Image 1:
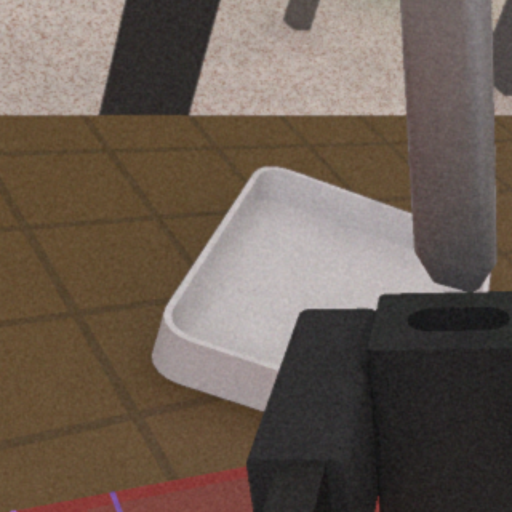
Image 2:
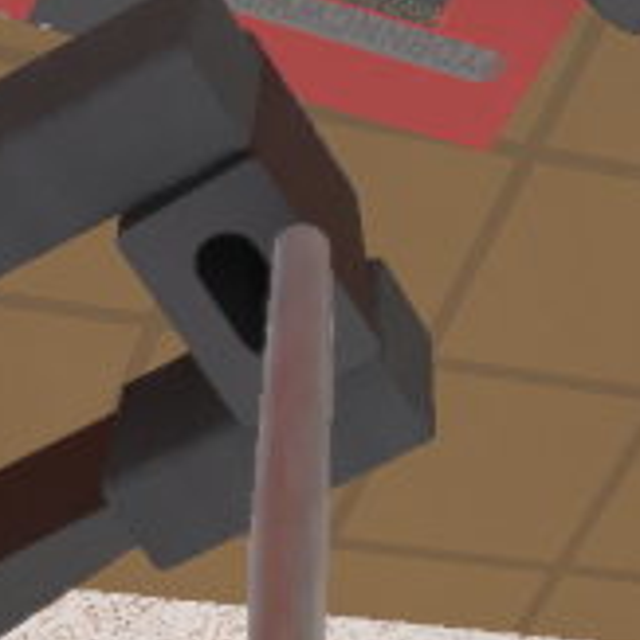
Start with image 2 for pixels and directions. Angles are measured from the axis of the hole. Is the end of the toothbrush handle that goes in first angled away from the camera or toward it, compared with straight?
toward

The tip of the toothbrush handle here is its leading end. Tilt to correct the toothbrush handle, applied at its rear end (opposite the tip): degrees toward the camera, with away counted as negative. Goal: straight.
2°

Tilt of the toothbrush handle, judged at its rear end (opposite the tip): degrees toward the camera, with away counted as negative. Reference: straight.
-2°

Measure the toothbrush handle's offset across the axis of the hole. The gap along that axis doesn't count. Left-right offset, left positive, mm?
-5 mm

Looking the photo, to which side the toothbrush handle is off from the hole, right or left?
Right

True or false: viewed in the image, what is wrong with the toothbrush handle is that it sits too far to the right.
True

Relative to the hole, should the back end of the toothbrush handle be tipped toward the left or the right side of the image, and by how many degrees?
Toward the right side, 3 degrees

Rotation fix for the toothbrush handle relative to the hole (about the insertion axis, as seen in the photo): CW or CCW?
CCW

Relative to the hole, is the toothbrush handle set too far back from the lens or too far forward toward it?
Too far forward toward the lens, 3 mm.

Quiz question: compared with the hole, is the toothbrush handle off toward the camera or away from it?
Toward it

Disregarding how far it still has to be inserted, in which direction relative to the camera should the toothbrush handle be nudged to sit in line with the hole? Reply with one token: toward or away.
away
